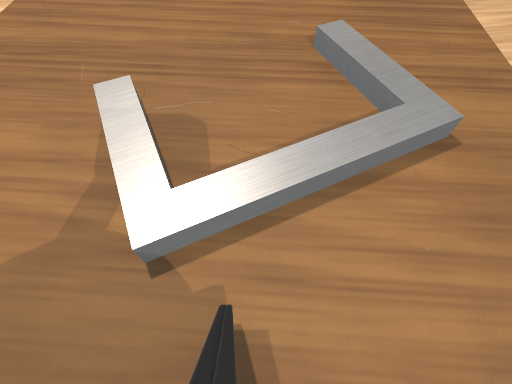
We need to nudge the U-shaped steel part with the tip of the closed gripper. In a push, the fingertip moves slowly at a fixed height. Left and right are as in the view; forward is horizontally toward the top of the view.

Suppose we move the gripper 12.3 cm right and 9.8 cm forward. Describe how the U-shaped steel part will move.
It slides along with almost no turn.
